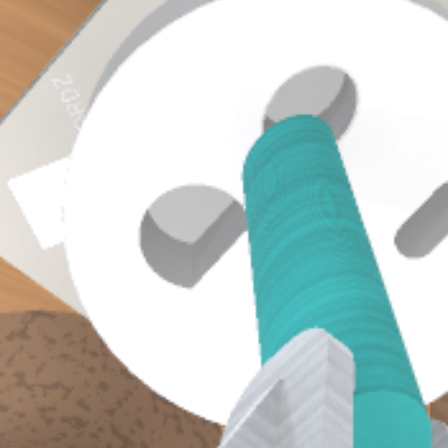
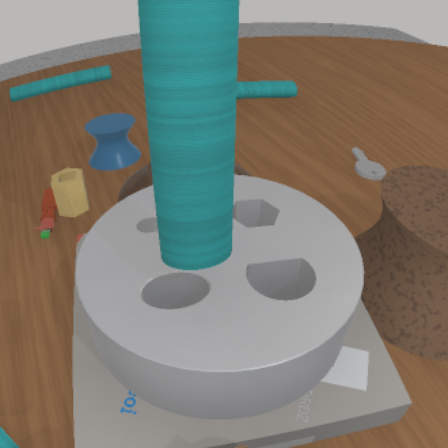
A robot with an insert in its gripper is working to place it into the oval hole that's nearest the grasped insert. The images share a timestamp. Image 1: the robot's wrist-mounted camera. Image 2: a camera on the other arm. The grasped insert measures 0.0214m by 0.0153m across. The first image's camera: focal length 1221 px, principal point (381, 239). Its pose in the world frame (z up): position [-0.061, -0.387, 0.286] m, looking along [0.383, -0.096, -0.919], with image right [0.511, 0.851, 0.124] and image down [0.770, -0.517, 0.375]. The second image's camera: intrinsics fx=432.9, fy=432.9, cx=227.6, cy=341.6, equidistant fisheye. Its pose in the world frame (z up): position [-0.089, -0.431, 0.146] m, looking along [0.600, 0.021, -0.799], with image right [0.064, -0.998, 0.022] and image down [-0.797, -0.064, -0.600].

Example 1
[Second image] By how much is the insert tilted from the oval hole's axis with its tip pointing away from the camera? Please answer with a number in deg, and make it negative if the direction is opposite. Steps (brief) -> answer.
If it were straight, the insert would be seen about 49° from end-on
It's seen about 50° from end-on
Its tail end leans 50 - 49 = 1° away from the camera, so its tip points toward the camera
=> -1
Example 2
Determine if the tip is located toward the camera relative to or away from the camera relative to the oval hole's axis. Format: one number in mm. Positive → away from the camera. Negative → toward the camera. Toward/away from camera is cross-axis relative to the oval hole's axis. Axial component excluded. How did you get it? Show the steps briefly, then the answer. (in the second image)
The second image: tip at (196, 252), oval hole at (175, 288)
The first image: tip at (288, 161), oval hole at (310, 114)
Let g be the gap along the axis, d the offset away from the second image's camera, and s the offset to the right in the second image
s ≈ 7.4 mm
In the second image it looks 10.2 mm out along the axis: 0.7 g + 0.72 d - 0.03 s = 10.2
In the first image it looks 7.8 mm out along the axis: 0.29 g + 0.84 d + 0.46 s = 7.8
Solving: g = 14.7 mm, d = 0.1 mm
=> 0.1
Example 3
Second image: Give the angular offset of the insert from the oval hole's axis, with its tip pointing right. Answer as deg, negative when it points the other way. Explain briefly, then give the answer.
Tip at (196, 252)
50 mm back along its center line: (191, 92)
If it were straight, that would be at (191, 94)
The difference has a component of 0.5 px left
At about 4.34 px/mm, that's 0.5 / 4.34 = 0.1 mm
Its tail end leans asin(0.1 / 50) = 0° that way
=> 0
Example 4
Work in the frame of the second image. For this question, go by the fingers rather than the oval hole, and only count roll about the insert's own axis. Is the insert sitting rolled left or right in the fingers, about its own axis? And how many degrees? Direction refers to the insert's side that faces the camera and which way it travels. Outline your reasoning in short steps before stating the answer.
Across its tip, its midline runs from (161, 258) to (230, 247)
Square in the fingers, that would run from (161, 257) to (231, 248)
So it's rolled about 1° right
=> 1° right
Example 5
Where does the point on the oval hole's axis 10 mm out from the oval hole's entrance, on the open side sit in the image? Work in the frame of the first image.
(314, 128)
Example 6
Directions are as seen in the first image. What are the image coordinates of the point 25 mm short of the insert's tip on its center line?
(298, 207)
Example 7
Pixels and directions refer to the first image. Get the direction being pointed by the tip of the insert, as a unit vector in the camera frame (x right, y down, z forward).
[-0.14, -0.39, 0.91]
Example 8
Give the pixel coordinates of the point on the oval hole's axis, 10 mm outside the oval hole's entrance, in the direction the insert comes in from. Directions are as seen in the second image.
(173, 266)
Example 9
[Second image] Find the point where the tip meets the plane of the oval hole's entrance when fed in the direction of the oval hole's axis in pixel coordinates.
(198, 286)
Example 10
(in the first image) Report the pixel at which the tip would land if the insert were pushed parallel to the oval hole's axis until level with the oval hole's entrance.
(284, 139)
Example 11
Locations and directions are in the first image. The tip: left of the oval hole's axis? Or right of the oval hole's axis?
Left
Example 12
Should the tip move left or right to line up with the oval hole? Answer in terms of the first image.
Right
